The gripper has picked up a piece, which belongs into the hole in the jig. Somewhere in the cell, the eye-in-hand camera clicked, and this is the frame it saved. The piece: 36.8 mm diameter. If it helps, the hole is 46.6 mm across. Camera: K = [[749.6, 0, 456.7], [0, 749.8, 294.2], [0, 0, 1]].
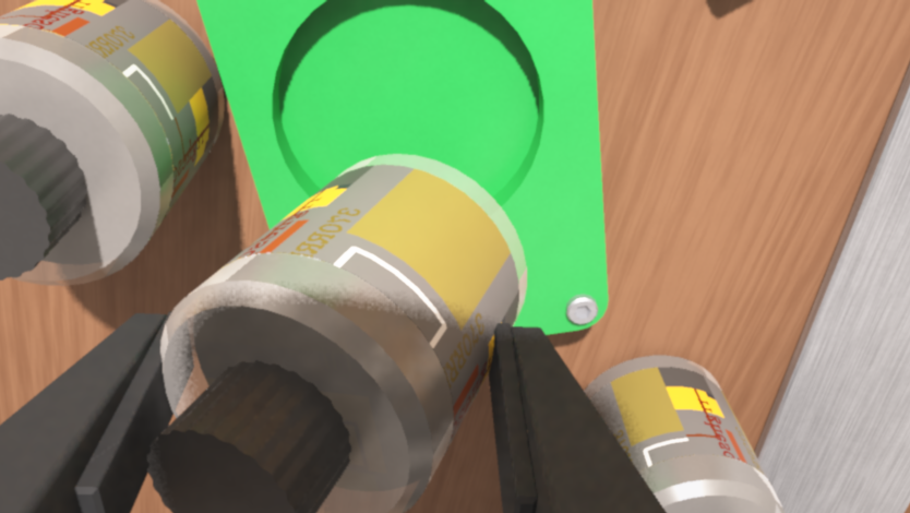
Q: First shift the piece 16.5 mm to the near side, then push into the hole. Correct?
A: No. Swing the piece's tail end 22 degrees right, pivoting on its leading end. Then make that move, and slide it straight in.
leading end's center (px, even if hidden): (421, 257)
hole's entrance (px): (409, 120)
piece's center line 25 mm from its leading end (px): (351, 341)
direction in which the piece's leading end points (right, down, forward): [0.35, -0.50, 0.79]
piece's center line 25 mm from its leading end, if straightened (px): (419, 347)
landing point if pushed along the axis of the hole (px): (422, 208)
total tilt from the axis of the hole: 22 degrees
